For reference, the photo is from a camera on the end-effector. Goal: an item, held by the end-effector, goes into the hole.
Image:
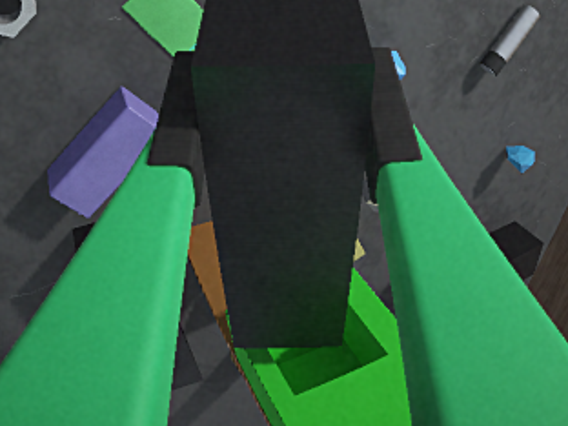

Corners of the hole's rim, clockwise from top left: [254, 325], [340, 292], [388, 354], [294, 396]
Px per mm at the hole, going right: 2.7
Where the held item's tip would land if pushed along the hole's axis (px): [291, 333]
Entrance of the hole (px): [319, 341]
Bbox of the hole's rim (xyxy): [254, 292, 388, 396]

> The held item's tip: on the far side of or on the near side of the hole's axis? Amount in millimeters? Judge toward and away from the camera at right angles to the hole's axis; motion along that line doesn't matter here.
5 mm to the far side

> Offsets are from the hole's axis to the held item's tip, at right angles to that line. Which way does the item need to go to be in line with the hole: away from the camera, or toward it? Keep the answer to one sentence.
It needs to go toward the camera.
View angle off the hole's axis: 36.3 degrees
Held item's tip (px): [287, 304]

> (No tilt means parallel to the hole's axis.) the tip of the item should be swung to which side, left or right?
right

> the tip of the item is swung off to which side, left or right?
left
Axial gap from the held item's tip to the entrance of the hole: 18 mm

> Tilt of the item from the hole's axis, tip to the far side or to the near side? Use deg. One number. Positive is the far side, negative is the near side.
9.8

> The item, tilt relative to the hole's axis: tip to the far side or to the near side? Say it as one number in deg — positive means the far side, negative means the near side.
9.8
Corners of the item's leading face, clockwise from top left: [238, 265], [334, 263], [341, 346], [234, 348]

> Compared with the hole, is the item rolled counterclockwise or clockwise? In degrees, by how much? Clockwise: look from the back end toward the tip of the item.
23.4 degrees clockwise

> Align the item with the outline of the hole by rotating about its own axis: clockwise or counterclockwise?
Counterclockwise
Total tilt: 10.5 degrees
